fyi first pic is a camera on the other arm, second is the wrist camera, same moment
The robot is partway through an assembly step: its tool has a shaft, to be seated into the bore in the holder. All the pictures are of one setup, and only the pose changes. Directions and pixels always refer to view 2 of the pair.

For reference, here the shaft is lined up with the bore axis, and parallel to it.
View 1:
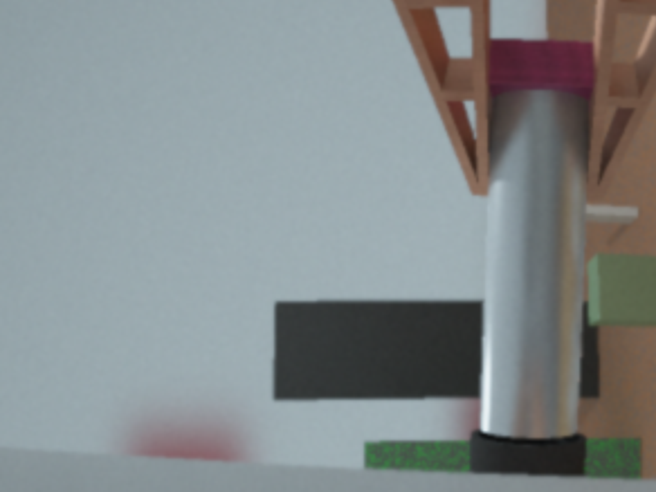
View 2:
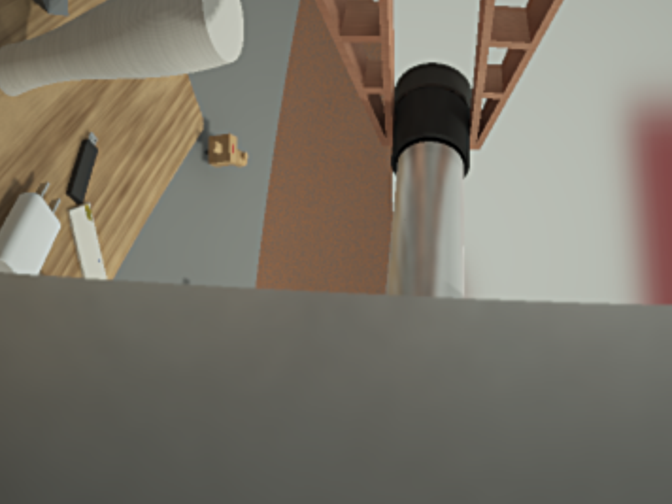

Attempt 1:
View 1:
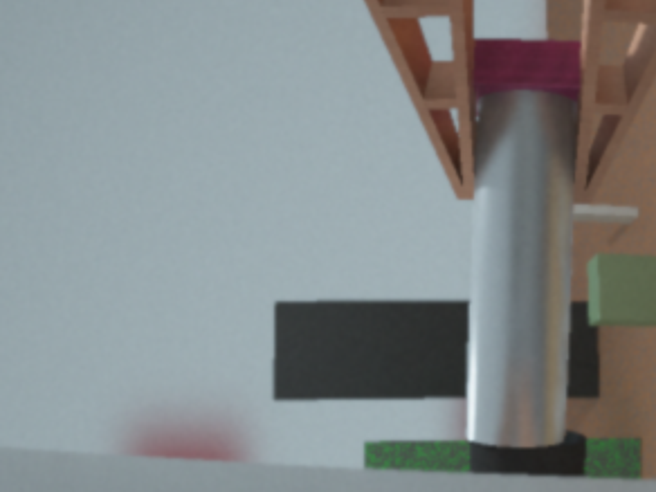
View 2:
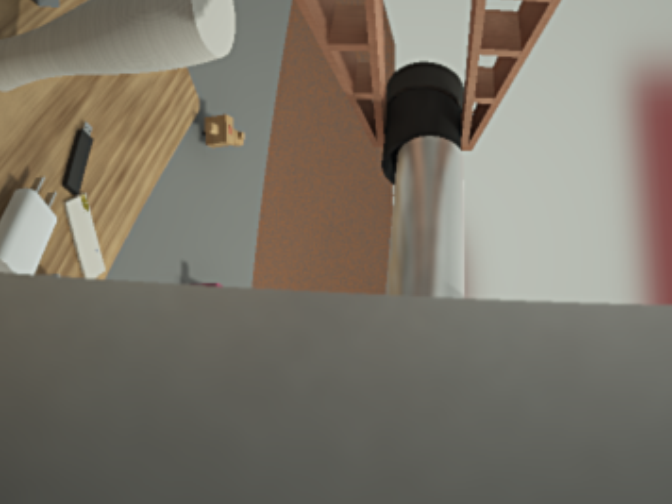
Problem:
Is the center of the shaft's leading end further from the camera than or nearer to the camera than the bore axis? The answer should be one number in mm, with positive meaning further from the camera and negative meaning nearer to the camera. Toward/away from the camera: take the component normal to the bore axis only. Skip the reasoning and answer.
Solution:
-3.9
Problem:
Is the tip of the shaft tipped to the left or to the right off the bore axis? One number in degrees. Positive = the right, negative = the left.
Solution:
0
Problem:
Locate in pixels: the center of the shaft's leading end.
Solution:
(430, 160)
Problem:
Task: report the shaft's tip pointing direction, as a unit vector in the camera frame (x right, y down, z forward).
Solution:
[0.05, -0.82, 0.58]

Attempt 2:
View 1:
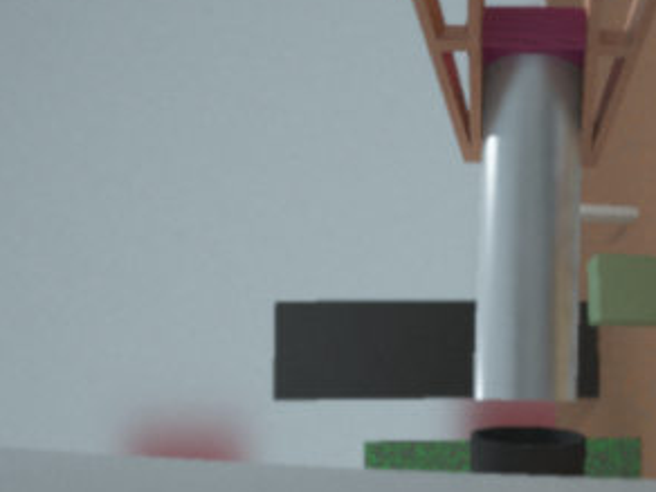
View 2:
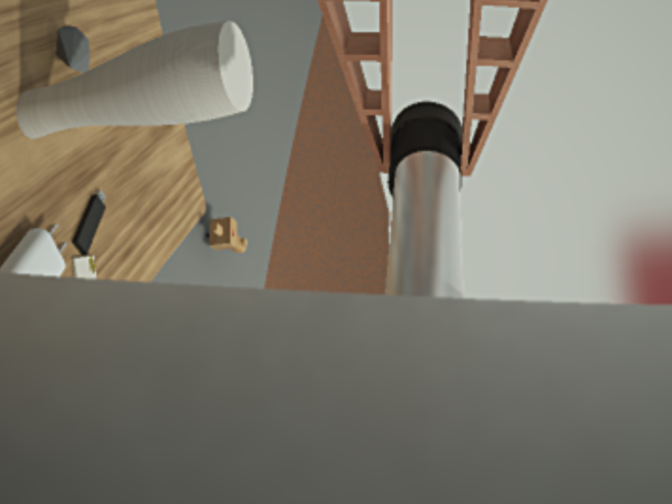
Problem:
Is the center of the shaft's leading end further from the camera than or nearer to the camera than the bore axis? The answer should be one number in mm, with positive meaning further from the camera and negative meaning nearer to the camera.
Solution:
-8.8
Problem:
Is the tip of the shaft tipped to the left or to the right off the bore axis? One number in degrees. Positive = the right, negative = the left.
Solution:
-1
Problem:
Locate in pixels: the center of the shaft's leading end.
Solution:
(427, 177)
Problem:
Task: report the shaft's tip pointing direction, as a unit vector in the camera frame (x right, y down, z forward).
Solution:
[0.03, -0.72, 0.69]

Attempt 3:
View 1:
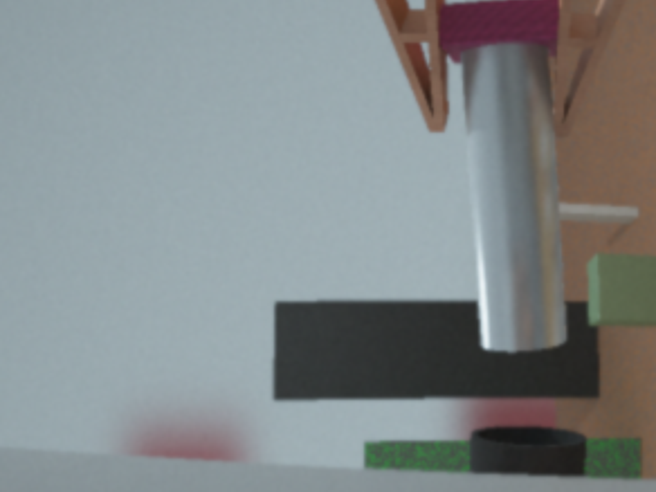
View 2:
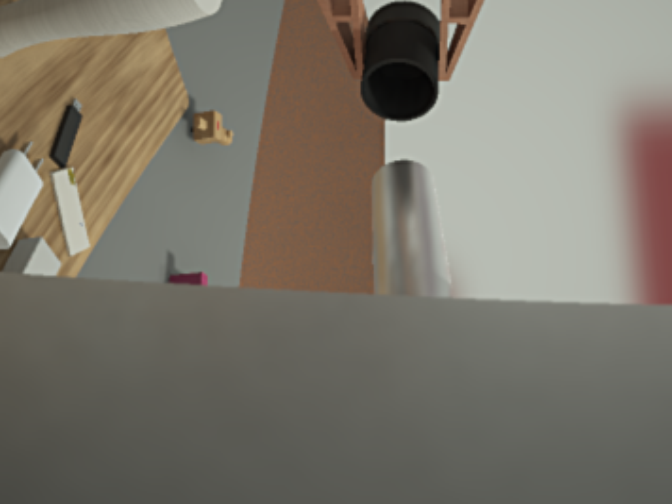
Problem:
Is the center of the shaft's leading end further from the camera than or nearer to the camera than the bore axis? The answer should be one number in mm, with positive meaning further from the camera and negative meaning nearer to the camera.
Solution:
+26.8
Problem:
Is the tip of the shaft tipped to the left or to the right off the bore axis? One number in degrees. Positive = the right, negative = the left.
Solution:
-5
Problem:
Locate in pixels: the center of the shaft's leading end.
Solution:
(402, 186)
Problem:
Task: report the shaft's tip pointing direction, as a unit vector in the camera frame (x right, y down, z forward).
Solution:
[-0.07, -0.66, 0.75]

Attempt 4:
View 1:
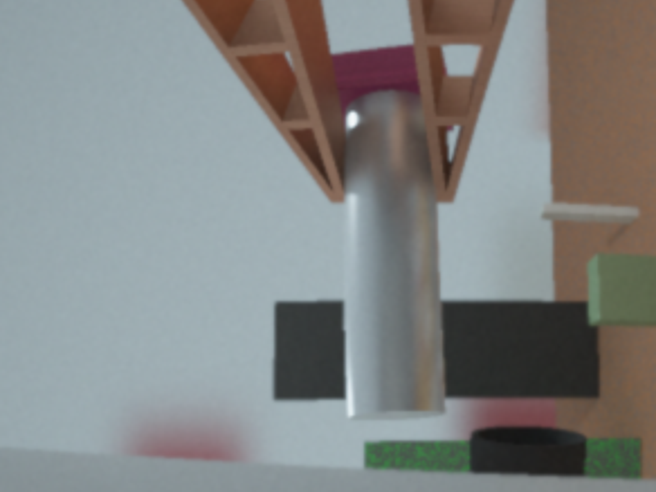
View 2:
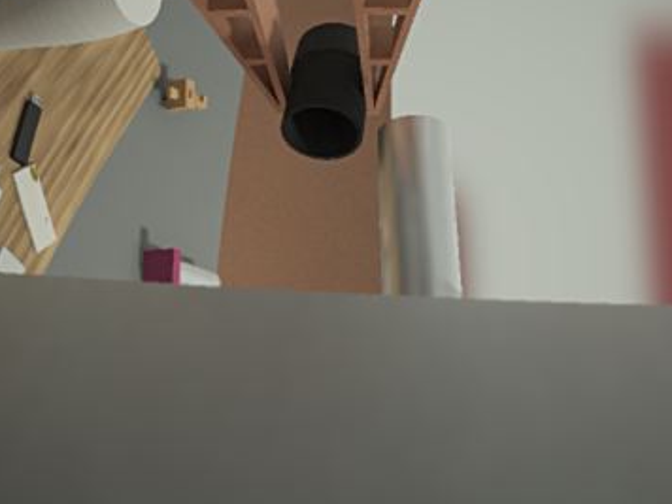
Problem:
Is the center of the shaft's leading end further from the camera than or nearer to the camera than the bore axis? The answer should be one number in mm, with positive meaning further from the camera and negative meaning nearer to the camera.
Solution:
-10.3
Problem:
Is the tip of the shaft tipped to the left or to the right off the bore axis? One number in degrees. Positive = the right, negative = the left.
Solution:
-7
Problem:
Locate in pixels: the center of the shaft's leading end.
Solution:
(413, 133)
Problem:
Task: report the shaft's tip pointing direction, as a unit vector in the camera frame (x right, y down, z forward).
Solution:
[-0.05, -0.95, 0.31]
